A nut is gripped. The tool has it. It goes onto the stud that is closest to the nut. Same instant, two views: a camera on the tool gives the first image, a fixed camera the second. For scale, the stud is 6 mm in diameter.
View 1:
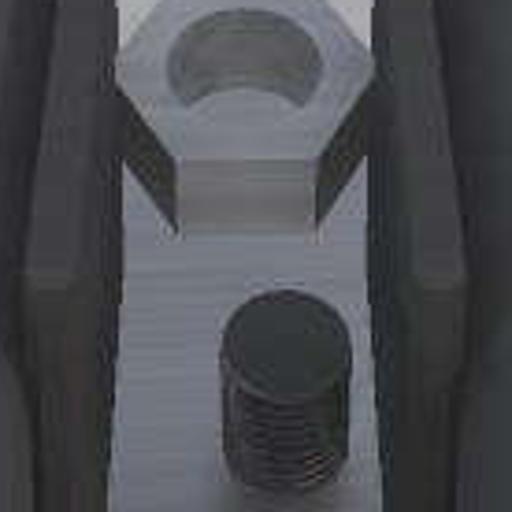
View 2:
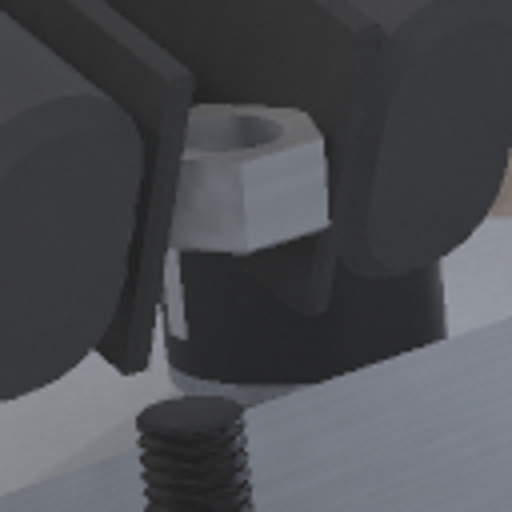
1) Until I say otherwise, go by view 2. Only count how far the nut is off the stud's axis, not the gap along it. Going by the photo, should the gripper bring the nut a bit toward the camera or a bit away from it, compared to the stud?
A bit away from the camera, 1.4 mm.
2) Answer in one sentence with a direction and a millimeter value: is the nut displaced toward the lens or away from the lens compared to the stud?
It is displaced 1.4 mm toward the lens.
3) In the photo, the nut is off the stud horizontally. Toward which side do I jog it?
The left side
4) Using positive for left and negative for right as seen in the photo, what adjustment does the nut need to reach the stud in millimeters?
+3.2 mm
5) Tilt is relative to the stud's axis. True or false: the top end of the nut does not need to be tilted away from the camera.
False
